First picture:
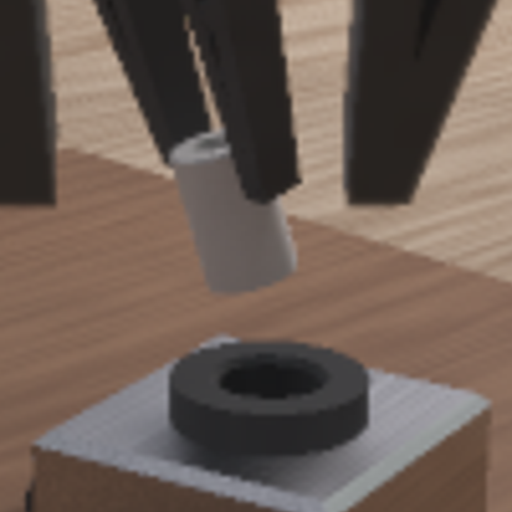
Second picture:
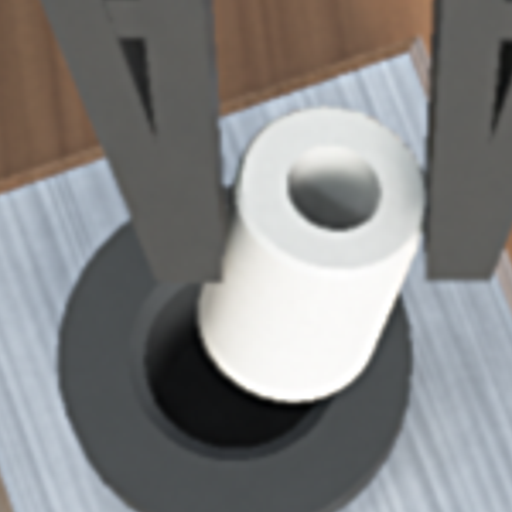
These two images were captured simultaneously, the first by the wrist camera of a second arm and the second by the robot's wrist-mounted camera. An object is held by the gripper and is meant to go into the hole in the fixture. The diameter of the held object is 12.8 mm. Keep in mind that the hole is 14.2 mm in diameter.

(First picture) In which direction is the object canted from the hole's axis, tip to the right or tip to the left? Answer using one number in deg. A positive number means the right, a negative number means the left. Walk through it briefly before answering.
Tip at [252, 275]
10 mm back along its center line: [233, 207]
If it were straight, that would be at [254, 204]
The difference has a component of 20.6 px to the left
At about 7.47 px/mm, that's 20.6 / 7.47 = 2.8 mm
Its back end leans asin(2.8 / 10) = 16° that way, so its tip points to the right
Final answer: 16

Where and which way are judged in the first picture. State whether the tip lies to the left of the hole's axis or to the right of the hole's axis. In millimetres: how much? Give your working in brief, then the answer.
Tip at [252, 275], hole at [269, 375]
Gap along the axis ≈ 13.3 mm
Pushed straight in, it lands at [250, 366]
Its miss has a component of 18.9 px to the left
Scale that way ≈ 7.32 px/mm
Offset = 18.9 / 7.32 = 2.6 mm
Final answer: Left, 2.6 mm

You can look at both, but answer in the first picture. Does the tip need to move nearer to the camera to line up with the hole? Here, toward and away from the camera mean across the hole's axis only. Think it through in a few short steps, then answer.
The first picture: tip at [252, 275], hole at [269, 375]
The second picture: tip at [288, 317], hole at [235, 356]
Let g be the gap along the axis, d the offset away from the first picture's camera, and s the offset to the right in the first picture
s ≈ -2.6 mm
In the first picture it looks 13.6 mm out along the axis: 0.93 g + 0.37 d = 13.6
In the second picture it looks 2.1 mm out along the axis: 0.22 g - 0.73 d - 0.64 s = 2.1
Solving: g = 13.3 mm, d = 3.4 mm
Final answer: Yes

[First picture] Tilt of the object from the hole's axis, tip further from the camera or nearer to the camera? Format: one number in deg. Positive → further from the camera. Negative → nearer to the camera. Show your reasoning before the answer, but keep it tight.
If it were straight, the object would be seen about 71° from end-on
It's seen about 71° from end-on
Its back end leans 71 - 71 = 0°
Final answer: 0
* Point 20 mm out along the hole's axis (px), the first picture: [272, 236]
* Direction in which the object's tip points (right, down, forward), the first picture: [0.24, 0.90, 0.35]
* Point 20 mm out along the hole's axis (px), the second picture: [225, 293]
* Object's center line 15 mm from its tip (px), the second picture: [323, 219]
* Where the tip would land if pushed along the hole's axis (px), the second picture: [290, 357]

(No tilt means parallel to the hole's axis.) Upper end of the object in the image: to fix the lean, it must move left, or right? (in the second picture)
left

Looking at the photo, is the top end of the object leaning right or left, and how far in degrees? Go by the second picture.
Right, 10°
